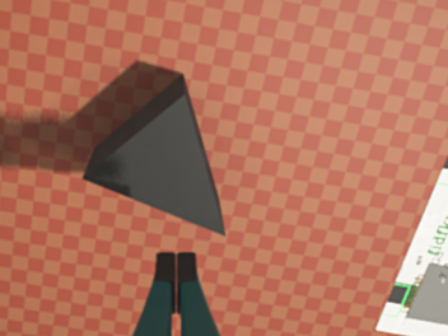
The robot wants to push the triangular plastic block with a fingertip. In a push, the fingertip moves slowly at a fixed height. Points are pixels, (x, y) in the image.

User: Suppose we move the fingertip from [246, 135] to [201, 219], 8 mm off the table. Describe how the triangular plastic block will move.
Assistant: It slides, and turns clockwise by about 25° (seen from above).
